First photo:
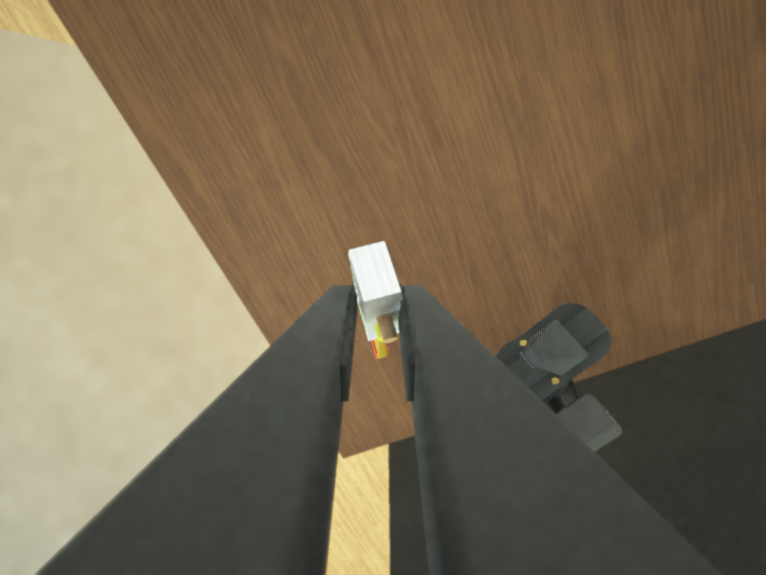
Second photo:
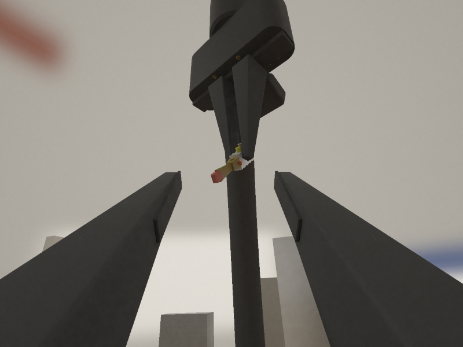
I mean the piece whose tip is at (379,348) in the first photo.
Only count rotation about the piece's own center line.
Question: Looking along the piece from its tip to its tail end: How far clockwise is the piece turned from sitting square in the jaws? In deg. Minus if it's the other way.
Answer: 15
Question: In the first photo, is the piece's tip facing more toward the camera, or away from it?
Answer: Away
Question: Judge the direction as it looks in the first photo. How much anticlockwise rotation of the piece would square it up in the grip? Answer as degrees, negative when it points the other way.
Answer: -15
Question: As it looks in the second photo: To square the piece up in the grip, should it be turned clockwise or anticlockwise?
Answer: Anticlockwise
